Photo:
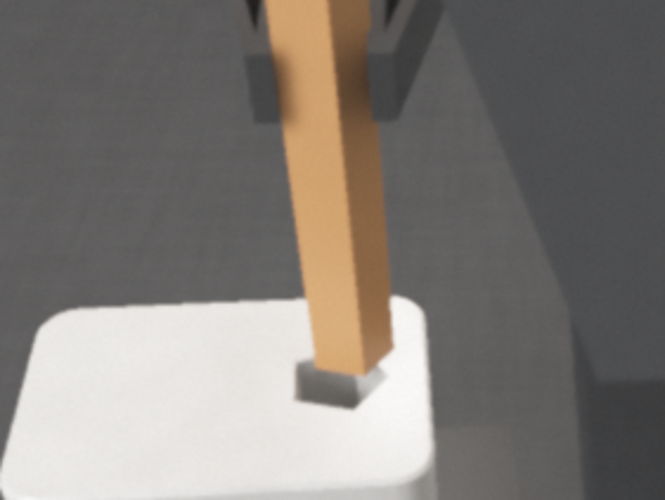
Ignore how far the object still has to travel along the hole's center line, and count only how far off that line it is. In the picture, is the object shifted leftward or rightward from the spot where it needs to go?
It's shifted rightward.
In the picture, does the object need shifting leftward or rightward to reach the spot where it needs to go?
It needs shifting leftward.
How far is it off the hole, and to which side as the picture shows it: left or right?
3.3 mm to the right
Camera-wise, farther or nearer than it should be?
Farther
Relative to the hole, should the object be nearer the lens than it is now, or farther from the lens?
Nearer
